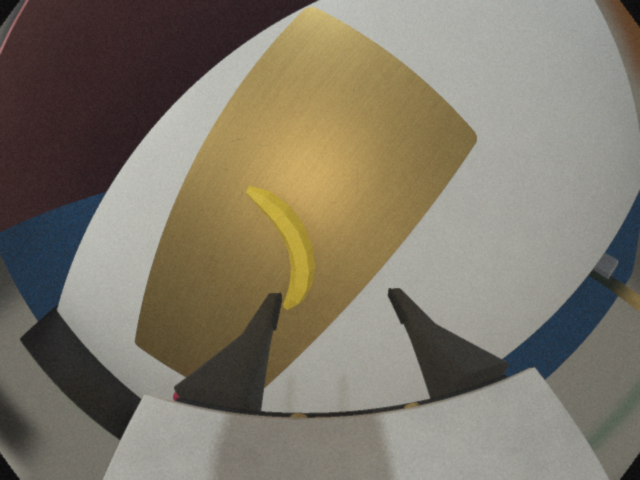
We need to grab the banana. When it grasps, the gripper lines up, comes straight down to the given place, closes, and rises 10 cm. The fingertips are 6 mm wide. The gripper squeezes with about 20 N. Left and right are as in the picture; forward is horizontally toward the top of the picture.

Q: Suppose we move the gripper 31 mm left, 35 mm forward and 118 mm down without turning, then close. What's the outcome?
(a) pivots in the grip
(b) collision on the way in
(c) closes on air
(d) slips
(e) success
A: b

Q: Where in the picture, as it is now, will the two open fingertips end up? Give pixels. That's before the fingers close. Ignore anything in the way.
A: [265, 201] and [328, 198]
